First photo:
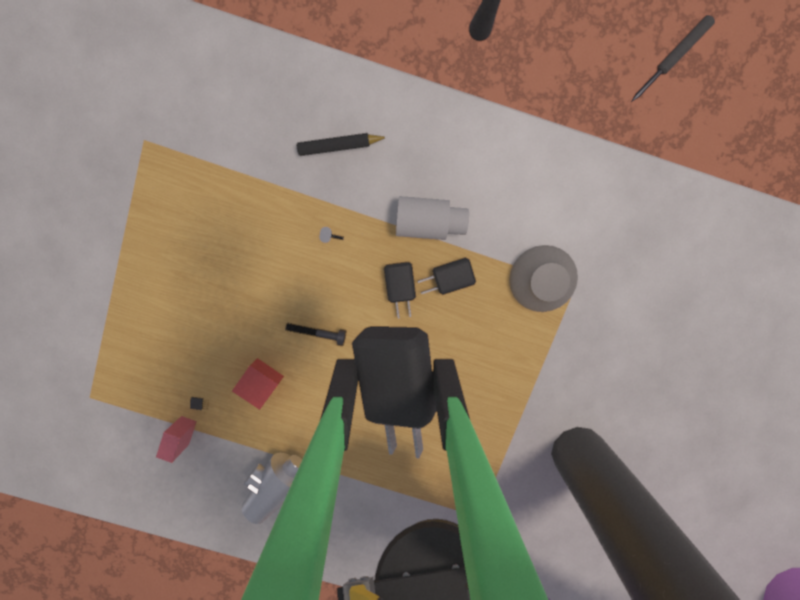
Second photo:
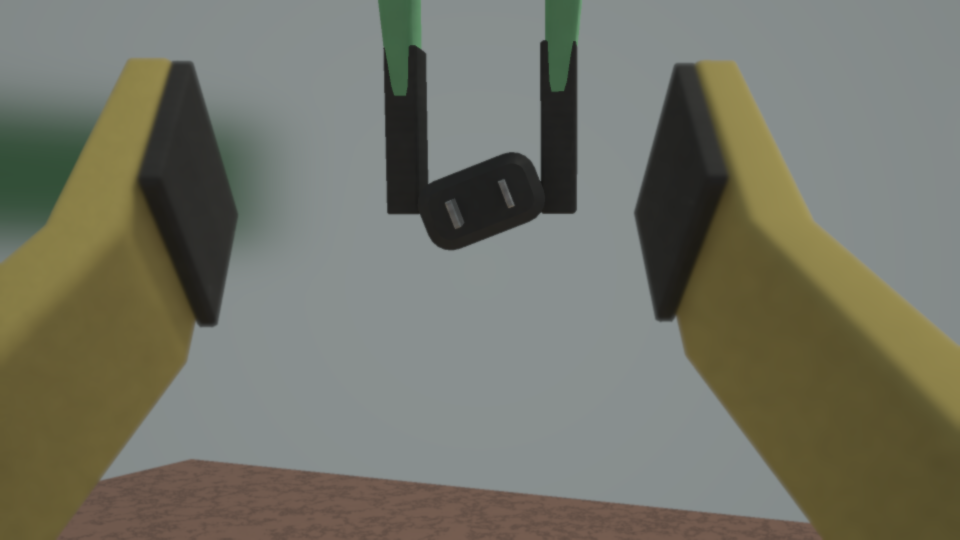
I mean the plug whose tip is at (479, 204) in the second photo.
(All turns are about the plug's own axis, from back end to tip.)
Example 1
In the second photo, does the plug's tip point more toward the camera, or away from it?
Toward
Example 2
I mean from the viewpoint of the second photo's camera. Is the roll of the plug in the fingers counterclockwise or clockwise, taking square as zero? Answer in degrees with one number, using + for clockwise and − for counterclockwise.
-21
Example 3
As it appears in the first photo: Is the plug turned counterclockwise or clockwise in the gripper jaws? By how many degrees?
21° clockwise
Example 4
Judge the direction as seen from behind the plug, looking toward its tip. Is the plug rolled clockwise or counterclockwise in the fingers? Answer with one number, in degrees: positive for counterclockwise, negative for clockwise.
-21
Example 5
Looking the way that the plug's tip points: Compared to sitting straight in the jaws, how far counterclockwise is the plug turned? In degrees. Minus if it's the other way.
-21
